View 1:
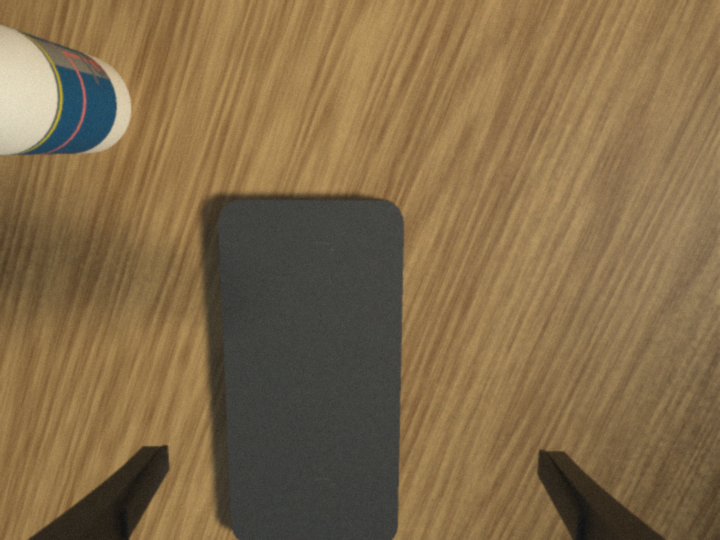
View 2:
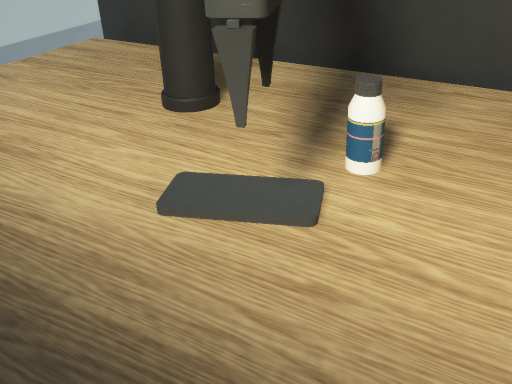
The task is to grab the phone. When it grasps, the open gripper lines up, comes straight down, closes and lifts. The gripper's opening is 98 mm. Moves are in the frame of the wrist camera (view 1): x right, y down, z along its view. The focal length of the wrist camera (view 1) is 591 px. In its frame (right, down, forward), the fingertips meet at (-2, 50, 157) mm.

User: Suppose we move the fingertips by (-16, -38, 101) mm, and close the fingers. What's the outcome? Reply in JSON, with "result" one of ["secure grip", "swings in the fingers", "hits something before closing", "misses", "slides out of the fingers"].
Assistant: {"result": "secure grip"}

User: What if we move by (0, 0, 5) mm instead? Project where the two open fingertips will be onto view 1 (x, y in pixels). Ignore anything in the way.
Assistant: (175, 451) and (532, 455)

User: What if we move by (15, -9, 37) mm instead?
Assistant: (251, 393) and (549, 396)
